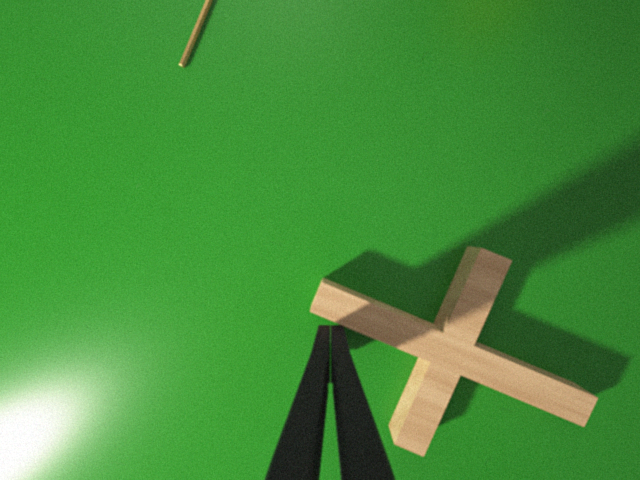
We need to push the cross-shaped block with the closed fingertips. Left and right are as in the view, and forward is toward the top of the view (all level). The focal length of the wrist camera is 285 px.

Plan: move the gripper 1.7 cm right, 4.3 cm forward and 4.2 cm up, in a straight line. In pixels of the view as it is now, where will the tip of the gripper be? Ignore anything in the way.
[377, 275]

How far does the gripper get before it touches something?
About 0.3 cm
